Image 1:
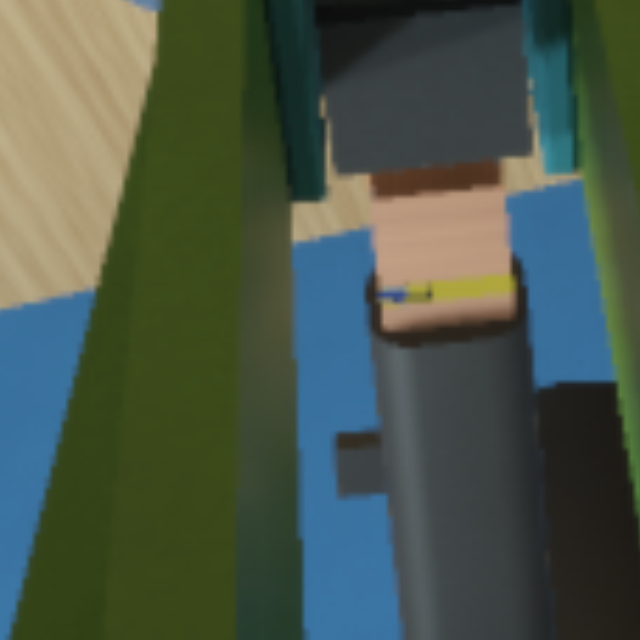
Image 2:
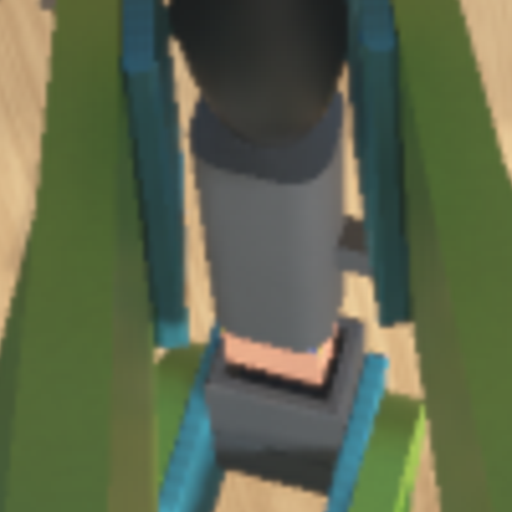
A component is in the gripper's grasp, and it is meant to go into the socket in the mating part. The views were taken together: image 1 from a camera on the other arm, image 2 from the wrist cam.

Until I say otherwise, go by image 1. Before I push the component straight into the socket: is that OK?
Yes. It's lined up and straight, so guide it straight in.
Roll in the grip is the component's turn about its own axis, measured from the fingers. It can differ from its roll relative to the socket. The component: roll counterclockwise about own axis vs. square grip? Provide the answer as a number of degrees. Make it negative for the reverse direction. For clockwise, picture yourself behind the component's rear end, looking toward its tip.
-20
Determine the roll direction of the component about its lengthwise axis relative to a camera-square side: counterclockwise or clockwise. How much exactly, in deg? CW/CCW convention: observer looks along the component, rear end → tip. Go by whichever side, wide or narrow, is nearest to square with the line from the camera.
0°
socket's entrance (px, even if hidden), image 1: [429, 122]
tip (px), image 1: [434, 165]
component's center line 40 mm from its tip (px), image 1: [475, 603]
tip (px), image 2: [283, 343]
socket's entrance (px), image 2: [285, 352]
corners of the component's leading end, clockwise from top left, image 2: [247, 303], [335, 325], [319, 383], [230, 360]
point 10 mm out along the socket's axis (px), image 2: [282, 309]
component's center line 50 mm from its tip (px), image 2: [264, 81]
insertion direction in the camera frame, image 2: [0.03, 0.60, 0.80]
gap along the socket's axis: 3.2 mm
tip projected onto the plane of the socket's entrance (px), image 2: [284, 356]
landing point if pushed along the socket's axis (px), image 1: [430, 125]
